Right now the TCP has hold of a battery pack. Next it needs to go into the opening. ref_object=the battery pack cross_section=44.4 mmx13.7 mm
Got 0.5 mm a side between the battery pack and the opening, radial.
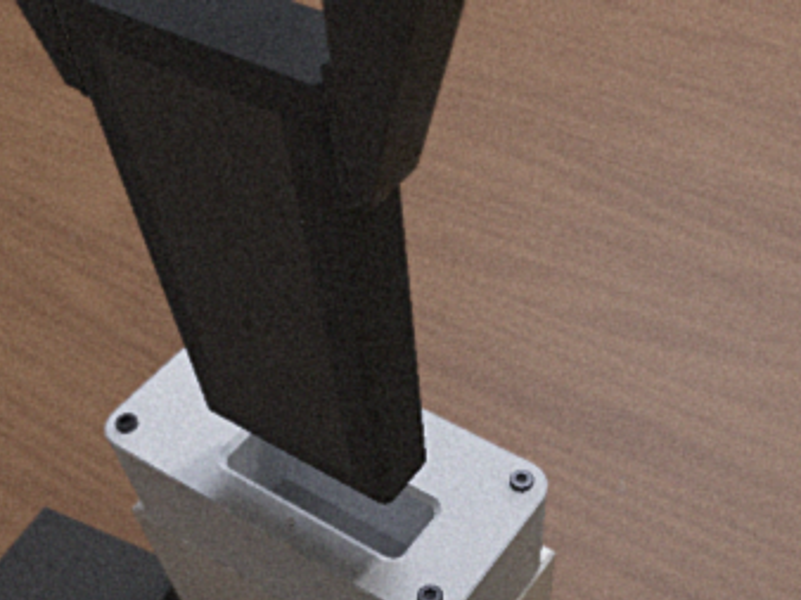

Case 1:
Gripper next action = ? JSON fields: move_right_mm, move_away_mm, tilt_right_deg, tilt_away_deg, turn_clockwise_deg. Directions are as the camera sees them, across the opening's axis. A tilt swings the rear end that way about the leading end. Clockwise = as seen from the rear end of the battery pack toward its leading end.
{"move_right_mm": 0.0, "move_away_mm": 0.0, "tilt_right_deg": 0, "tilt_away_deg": 0, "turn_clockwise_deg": 0}

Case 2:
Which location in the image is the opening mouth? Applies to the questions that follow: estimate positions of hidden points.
(326, 482)

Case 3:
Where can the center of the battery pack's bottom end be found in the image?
(314, 433)

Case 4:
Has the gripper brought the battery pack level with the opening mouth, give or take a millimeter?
no

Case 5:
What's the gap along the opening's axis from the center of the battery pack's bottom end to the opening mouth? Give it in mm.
15.2 mm

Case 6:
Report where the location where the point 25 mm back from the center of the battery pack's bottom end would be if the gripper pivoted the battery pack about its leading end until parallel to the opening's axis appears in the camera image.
(290, 336)

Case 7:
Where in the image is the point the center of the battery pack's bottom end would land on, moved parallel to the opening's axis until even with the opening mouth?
(326, 482)
